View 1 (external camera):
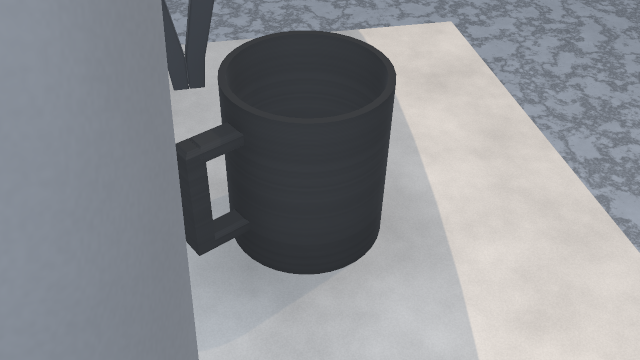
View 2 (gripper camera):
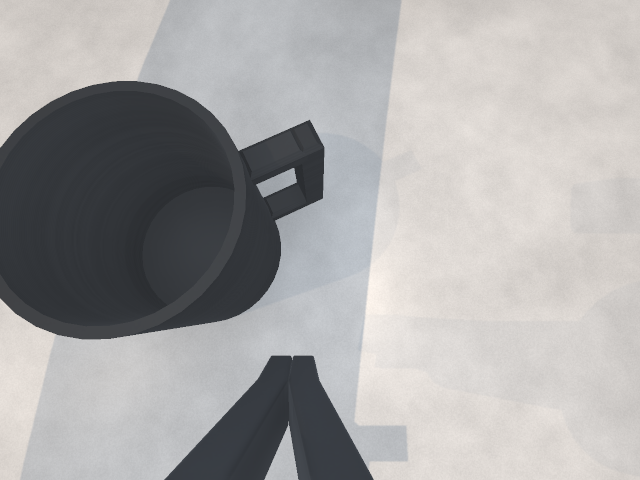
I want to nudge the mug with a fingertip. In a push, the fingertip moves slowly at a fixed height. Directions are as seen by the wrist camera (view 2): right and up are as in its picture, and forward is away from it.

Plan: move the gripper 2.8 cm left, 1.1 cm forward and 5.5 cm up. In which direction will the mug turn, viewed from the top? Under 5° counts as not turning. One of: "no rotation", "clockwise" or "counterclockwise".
counterclockwise

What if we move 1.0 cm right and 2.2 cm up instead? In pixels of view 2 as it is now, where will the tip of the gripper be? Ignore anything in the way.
(318, 318)

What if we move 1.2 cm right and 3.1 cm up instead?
(326, 293)

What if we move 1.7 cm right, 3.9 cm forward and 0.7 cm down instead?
(334, 358)

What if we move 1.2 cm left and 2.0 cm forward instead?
(269, 357)

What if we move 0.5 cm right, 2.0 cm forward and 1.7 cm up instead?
(308, 318)

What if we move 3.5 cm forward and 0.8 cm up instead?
(298, 329)

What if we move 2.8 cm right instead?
(368, 377)
